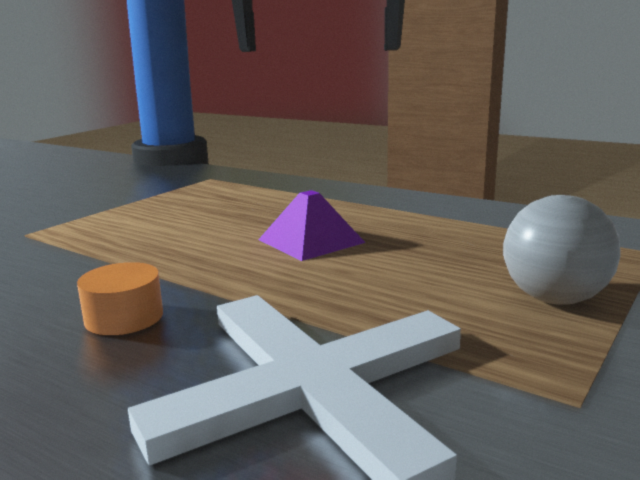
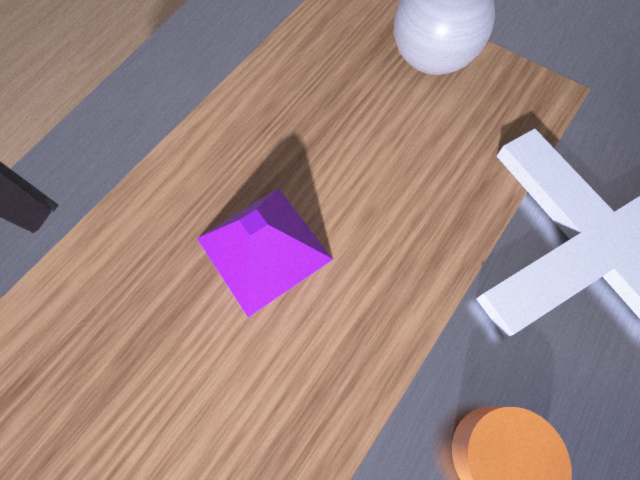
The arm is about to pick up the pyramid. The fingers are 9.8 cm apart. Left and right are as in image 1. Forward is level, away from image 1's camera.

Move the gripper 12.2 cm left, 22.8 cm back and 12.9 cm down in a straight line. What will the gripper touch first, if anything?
The cross-shaped part
